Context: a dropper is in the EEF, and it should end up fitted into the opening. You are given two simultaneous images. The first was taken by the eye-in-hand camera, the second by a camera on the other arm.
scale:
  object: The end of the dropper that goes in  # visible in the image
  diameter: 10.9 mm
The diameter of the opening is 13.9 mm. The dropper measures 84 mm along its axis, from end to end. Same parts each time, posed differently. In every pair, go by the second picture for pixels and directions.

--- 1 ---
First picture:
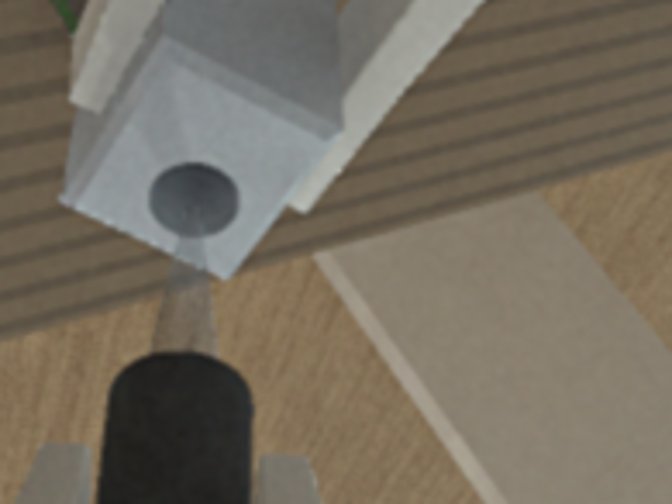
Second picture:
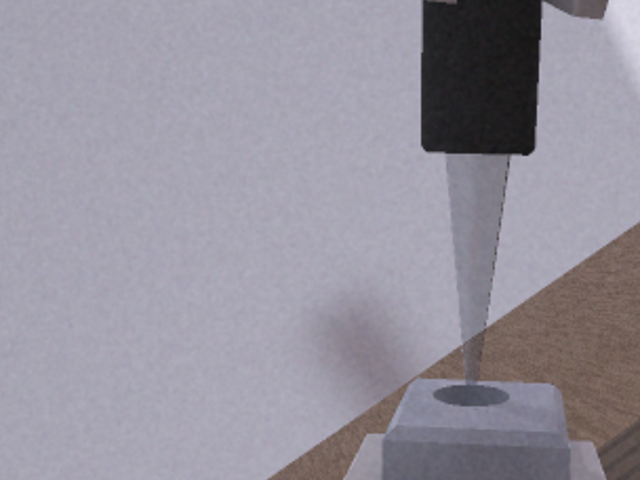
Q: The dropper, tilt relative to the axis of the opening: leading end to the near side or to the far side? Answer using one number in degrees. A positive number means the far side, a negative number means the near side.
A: 0

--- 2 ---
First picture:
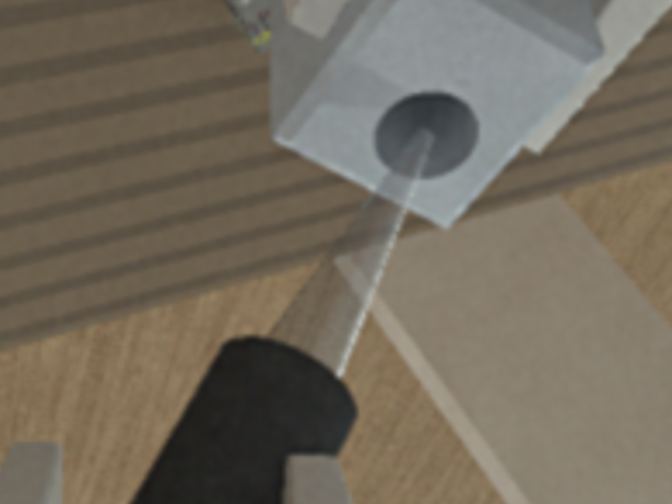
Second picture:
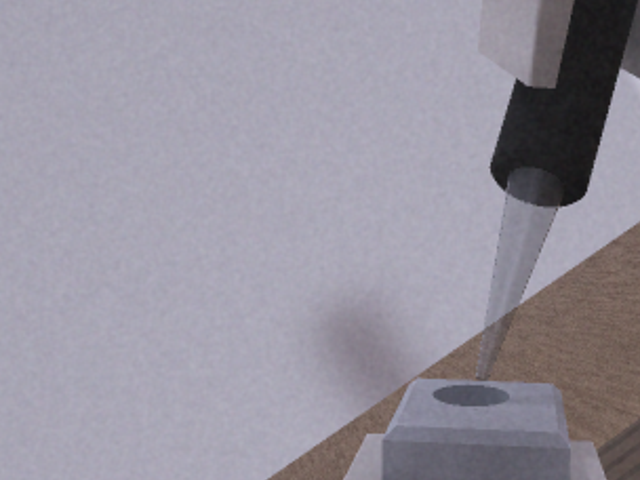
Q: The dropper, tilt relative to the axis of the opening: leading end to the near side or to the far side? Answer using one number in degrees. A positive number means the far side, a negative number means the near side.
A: -30

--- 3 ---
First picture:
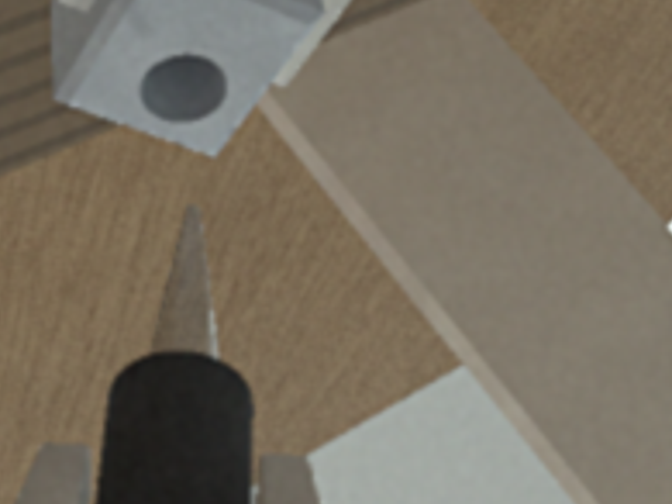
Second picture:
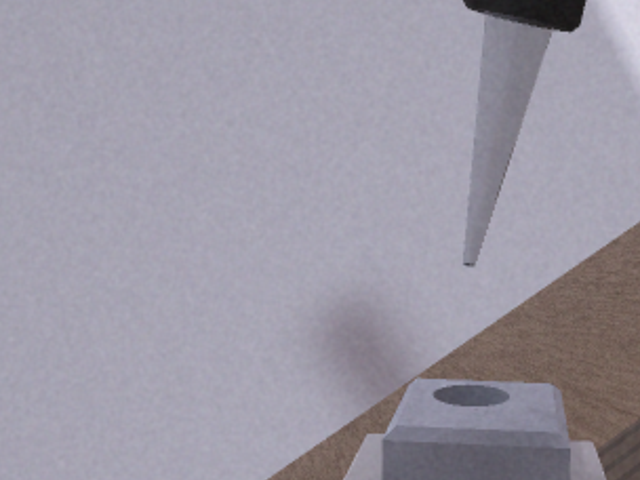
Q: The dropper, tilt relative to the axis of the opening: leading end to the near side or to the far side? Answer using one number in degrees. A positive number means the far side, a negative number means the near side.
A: 6

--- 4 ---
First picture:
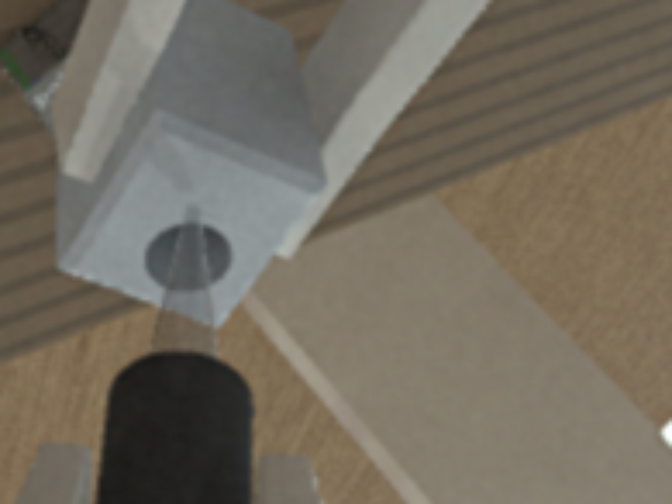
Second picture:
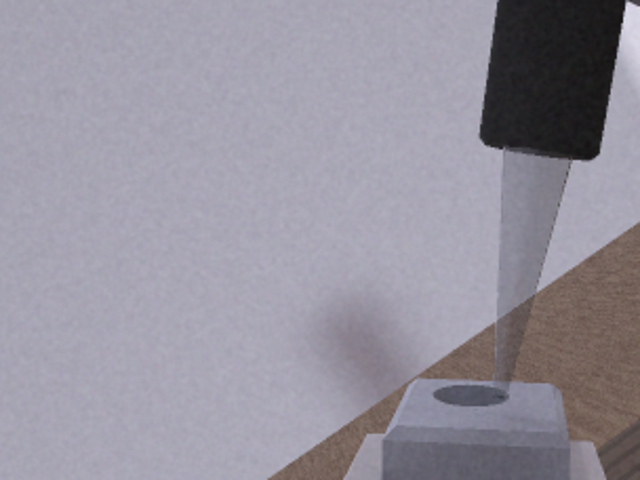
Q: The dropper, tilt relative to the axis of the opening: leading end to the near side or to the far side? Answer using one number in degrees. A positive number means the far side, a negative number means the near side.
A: -3
